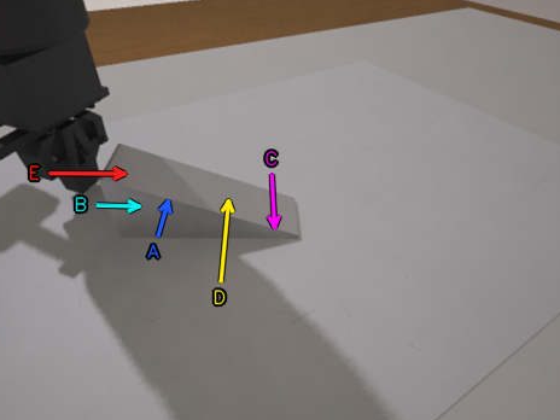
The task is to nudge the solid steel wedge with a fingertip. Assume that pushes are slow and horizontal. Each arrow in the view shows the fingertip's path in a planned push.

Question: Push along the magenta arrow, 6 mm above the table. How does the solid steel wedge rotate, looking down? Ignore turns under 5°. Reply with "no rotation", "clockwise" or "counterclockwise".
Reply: clockwise

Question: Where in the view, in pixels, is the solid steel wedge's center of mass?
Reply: [184, 200]

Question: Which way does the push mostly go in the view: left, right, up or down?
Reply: down
